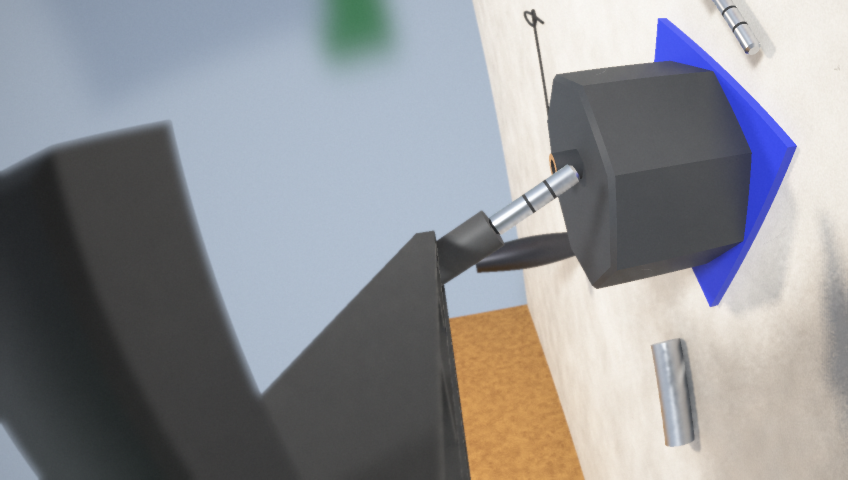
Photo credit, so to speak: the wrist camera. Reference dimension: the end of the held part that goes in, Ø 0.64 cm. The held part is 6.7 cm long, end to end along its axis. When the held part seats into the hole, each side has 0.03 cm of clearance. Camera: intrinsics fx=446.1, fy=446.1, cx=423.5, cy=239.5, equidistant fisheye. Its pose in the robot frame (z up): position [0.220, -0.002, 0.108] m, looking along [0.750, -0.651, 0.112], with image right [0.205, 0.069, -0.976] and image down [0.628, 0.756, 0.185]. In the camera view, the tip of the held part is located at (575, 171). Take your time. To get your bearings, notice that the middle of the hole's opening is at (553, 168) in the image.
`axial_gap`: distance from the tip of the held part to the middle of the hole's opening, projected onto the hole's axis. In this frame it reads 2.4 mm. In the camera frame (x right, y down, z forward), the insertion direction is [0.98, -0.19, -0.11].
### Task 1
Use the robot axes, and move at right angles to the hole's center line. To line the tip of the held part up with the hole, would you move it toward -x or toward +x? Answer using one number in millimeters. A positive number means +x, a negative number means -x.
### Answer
28.3
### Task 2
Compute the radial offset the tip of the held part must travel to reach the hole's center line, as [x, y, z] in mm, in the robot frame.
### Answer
[28.3, -33.4, 0.0]
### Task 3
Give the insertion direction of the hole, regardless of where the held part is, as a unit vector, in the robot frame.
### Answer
[0.00, 0.00, -1.00]
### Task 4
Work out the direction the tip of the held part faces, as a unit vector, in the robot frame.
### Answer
[-0.37, -0.20, -0.91]
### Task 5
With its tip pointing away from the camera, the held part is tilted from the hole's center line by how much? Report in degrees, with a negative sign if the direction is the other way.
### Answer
-7
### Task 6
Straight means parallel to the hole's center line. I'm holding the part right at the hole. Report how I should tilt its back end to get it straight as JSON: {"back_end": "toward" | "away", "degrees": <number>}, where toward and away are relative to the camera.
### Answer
{"back_end": "toward", "degrees": 7}
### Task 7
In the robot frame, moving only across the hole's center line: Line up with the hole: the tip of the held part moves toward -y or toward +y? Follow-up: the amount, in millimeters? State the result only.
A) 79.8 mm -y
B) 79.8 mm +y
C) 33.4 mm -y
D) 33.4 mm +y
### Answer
C
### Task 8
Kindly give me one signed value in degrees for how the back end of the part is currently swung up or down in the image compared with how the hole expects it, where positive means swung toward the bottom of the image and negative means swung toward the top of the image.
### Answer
+24°
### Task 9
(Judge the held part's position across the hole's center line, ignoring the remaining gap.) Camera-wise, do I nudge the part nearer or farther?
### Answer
farther
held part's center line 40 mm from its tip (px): (465, 245)
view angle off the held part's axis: 83°
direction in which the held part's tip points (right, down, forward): [0.80, -0.55, -0.25]
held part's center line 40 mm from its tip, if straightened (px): (443, 196)
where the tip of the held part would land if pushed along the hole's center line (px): (583, 170)
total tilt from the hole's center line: 25°
